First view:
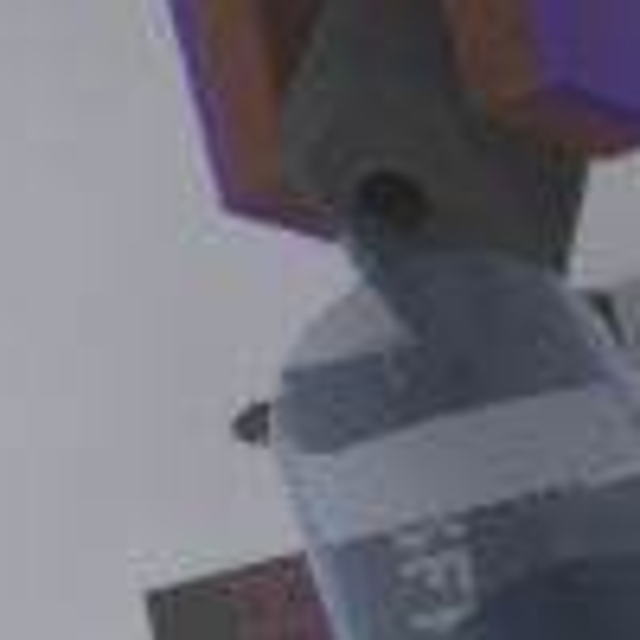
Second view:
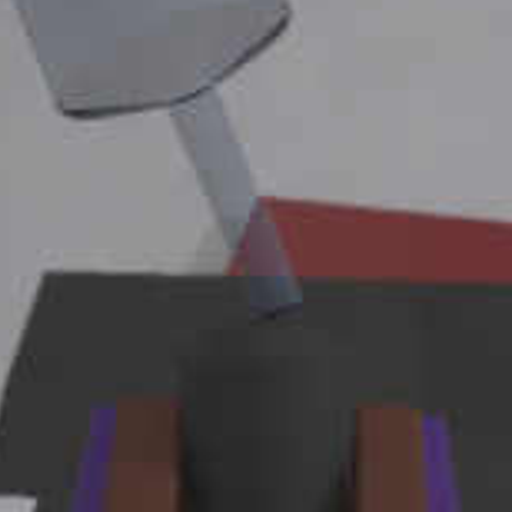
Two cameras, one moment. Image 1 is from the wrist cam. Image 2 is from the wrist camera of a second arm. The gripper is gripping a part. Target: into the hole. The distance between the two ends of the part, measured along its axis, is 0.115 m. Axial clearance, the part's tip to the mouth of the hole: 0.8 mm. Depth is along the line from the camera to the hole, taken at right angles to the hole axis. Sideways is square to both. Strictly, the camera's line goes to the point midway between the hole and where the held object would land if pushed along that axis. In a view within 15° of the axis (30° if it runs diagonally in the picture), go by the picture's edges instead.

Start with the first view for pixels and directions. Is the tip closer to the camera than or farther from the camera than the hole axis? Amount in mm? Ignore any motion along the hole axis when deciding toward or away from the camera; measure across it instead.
farther, 2.6 mm

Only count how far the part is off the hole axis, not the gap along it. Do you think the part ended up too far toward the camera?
No

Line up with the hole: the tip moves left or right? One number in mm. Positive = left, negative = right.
-0.7

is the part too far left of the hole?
yes
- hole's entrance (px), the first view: [391, 203]
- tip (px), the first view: [367, 238]
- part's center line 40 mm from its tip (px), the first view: [518, 562]
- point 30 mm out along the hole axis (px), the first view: [310, 446]
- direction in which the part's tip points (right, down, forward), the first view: [-0.35, -0.54, 0.76]
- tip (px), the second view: [282, 310]
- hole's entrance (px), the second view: [253, 323]
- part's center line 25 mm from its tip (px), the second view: [167, 43]
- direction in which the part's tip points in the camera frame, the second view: [0.39, 0.90, -0.21]
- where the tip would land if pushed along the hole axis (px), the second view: [282, 320]
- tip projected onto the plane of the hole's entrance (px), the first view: [369, 232]

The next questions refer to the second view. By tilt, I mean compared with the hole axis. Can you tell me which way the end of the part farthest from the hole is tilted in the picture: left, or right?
Left
